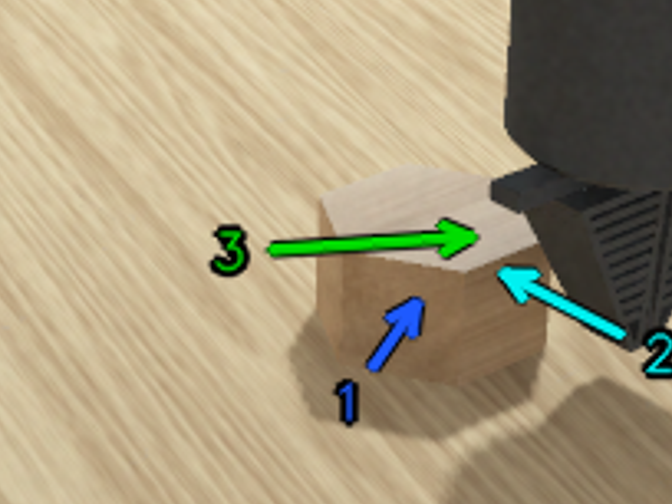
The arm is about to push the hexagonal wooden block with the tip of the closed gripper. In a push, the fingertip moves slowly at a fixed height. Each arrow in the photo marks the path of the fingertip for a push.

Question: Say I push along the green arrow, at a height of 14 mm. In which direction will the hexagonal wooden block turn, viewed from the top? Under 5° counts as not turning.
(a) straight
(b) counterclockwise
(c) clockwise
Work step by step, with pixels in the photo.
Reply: The push goes from [273, 249] to [469, 237].
In the photo, it goes mostly right.
The center of mass is at [432, 271]. Projected to the push's height, it's at [431, 283].
The push's line passes above the center of mass.
Pushing right, above the center of mass, turns it clockwise.
Answer: c
